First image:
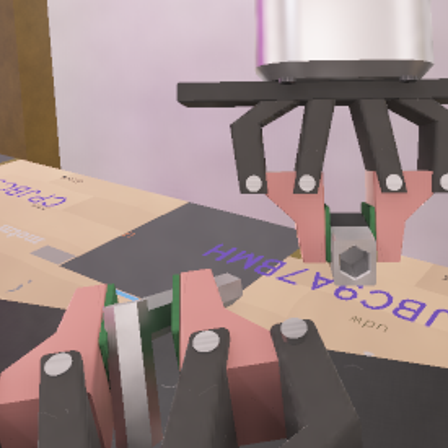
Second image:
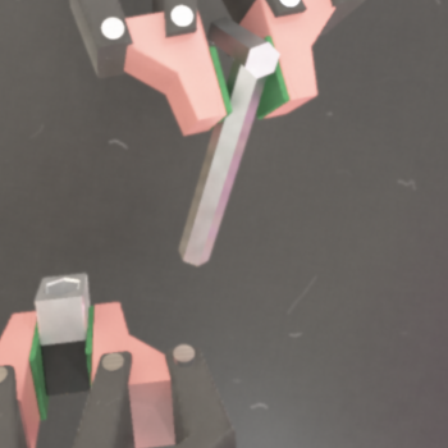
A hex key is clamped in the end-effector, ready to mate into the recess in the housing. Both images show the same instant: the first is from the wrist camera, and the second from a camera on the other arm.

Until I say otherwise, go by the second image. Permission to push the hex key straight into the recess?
Not yet. Tilt the hex key's back end 16 degrees left and 17 degrees away from the camera, pivoting on its tip. Roll it 12 degrees clockwise, as seen from its back end. Move the hex key 33.7 mm left and 5.7 mm towards the camera. Then guide it straight in.
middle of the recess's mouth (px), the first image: (355, 262)
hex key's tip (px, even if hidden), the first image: (230, 288)
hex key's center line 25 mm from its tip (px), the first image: (193, 302)
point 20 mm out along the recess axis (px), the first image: (366, 296)
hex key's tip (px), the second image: (192, 256)
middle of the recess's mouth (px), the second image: (62, 286)
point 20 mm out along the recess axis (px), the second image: (53, 207)
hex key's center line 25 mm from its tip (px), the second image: (217, 174)
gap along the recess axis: 1.3 mm
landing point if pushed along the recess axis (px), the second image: (193, 261)
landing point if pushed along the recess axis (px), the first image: (230, 286)
